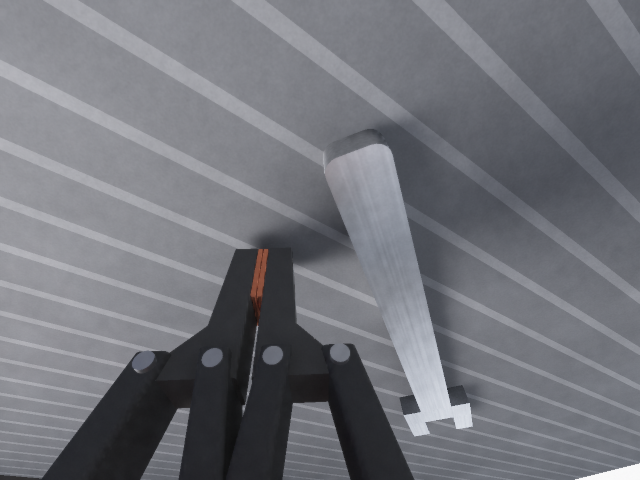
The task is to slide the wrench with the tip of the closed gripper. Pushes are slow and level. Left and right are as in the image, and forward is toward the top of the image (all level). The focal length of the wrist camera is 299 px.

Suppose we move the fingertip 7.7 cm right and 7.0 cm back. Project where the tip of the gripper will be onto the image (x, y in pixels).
(435, 359)

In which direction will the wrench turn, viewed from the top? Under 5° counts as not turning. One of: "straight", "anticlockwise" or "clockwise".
clockwise
